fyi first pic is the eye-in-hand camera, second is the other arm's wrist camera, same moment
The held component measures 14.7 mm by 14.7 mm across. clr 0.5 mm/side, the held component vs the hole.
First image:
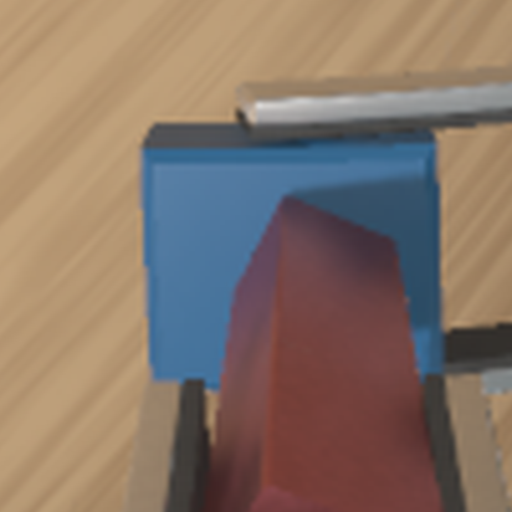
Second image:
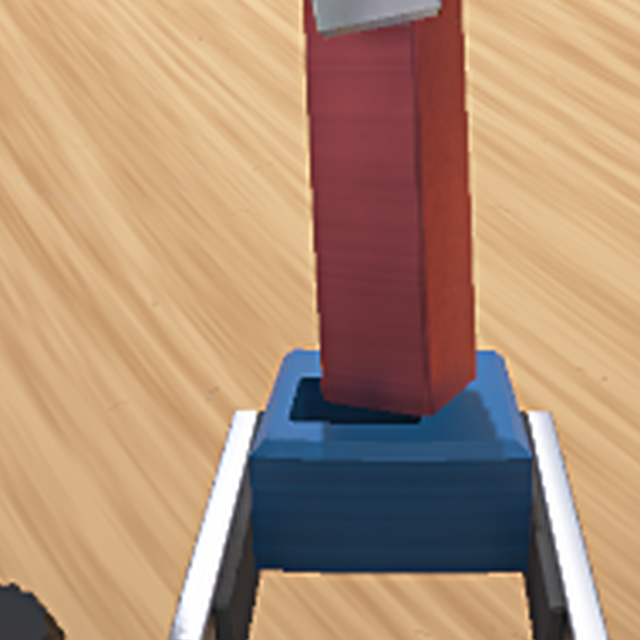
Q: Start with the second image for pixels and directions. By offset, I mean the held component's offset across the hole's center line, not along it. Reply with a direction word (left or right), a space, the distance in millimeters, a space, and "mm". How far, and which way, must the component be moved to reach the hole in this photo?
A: left 5.5 mm

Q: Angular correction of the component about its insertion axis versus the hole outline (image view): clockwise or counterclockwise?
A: counterclockwise

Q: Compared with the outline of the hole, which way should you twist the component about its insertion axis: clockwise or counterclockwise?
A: Twist it counterclockwise.

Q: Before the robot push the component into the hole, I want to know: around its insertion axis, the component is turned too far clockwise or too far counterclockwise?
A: Too far clockwise

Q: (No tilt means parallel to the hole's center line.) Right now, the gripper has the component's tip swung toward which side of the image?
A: Right

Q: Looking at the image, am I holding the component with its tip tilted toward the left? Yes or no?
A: No

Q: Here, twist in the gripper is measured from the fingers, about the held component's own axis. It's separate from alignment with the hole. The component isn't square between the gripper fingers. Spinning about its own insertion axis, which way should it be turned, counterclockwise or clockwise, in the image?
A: counterclockwise

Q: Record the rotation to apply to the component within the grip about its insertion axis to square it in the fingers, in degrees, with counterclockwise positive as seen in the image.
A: +26°
